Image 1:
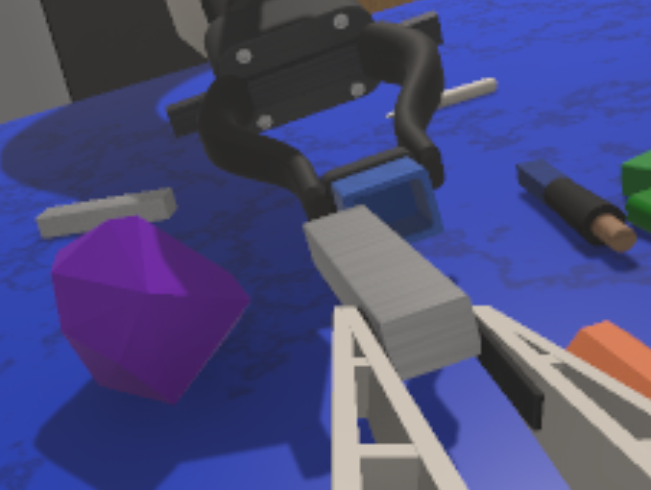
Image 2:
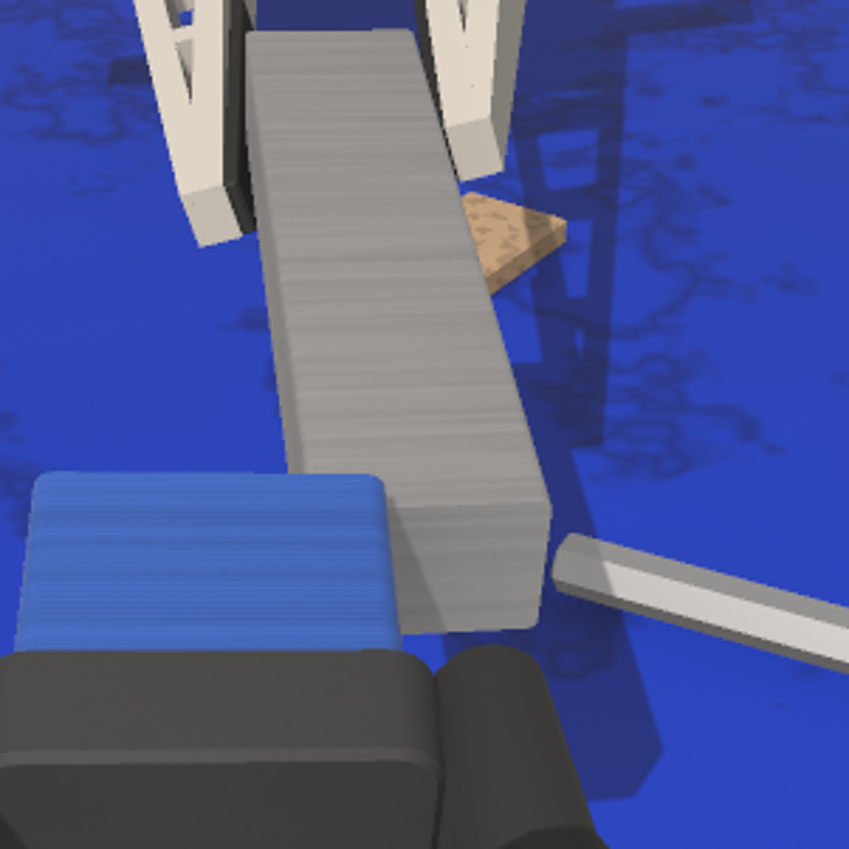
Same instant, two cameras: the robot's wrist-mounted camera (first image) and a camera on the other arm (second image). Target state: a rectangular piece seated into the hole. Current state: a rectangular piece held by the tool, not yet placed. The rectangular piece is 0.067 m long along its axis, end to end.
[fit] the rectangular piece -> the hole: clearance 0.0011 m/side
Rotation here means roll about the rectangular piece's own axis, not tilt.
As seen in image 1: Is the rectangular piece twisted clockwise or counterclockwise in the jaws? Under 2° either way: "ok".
counterclockwise

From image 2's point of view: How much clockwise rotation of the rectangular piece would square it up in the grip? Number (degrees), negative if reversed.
-17

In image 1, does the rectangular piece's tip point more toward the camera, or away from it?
away
